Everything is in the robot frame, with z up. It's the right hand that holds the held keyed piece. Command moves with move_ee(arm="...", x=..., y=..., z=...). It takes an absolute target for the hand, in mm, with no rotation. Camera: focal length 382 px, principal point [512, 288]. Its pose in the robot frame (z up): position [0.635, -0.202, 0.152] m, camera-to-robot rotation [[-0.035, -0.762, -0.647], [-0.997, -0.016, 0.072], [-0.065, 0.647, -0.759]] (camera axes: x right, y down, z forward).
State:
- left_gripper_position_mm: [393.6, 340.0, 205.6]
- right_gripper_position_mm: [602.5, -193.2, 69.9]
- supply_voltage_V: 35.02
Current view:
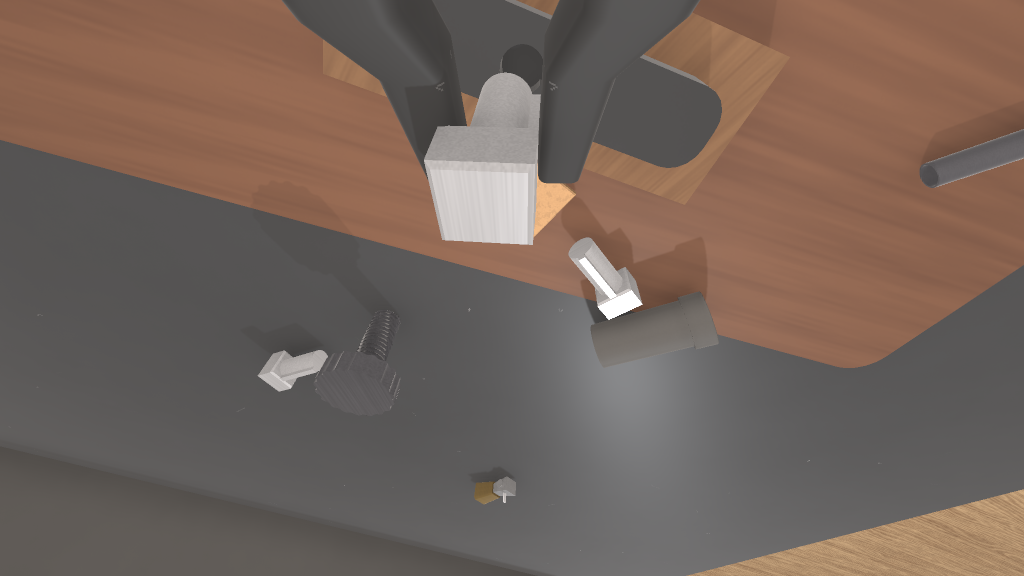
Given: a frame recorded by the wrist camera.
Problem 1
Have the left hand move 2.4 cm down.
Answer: move_ee(arm="left", x=393.6, y=340.0, z=181.6)

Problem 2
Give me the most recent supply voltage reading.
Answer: 35.02 V

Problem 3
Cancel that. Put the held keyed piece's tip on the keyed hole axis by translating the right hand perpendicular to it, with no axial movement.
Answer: move_ee(arm="right", x=603.5, y=-195.6, z=69.9)
